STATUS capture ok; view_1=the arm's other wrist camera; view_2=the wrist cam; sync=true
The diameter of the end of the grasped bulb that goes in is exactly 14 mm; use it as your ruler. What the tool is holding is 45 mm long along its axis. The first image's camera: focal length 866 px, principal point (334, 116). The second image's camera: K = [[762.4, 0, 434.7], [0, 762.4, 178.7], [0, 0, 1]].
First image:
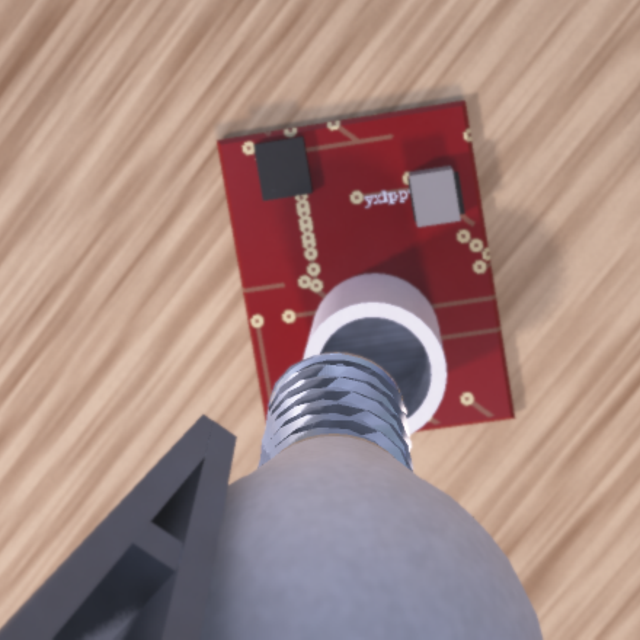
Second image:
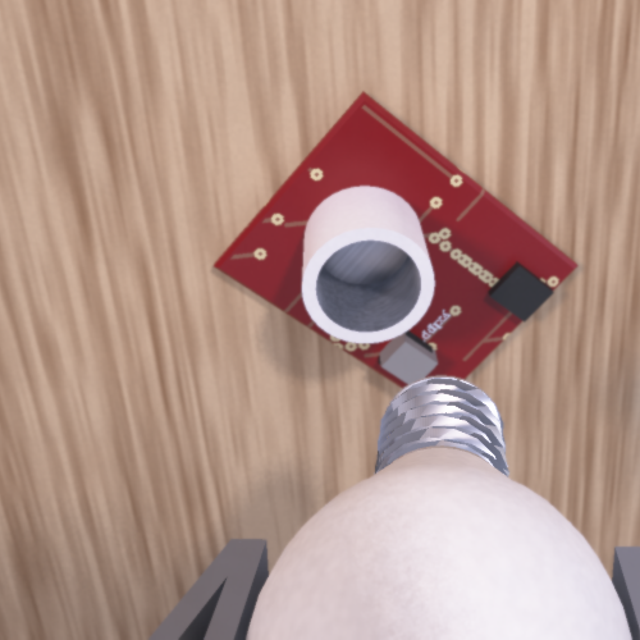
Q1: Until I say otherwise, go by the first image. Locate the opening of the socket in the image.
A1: (373, 373)

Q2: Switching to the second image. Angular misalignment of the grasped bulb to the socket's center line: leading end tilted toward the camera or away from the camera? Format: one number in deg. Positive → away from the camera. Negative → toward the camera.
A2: 8

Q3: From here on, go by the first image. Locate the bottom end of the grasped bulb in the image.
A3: (336, 410)

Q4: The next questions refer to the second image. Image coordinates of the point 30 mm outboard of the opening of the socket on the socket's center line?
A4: (385, 428)

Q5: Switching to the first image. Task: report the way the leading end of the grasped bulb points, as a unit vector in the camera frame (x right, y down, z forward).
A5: [0.02, -0.26, 0.97]

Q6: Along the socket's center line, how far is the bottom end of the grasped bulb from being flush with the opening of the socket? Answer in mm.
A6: 27.2 mm

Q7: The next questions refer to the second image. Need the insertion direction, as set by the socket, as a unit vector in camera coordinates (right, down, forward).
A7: [-0.14, -0.38, 0.92]

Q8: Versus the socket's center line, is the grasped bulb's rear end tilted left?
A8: Yes

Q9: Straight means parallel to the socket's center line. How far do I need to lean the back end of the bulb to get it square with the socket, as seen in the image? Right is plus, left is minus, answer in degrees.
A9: 8°

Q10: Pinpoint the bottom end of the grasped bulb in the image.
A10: (441, 427)

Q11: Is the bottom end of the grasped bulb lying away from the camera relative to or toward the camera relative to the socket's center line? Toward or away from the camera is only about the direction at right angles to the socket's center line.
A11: Away

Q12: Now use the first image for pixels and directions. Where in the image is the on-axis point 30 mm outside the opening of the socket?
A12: (369, 486)

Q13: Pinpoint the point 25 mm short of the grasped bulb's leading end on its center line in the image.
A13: (332, 614)

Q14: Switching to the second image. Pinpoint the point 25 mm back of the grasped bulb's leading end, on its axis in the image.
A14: (439, 604)

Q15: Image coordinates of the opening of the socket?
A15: (369, 287)

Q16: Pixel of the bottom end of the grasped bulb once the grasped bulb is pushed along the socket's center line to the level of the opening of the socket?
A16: (414, 301)

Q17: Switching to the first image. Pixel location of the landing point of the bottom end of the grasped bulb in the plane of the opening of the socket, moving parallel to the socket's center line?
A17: (348, 325)
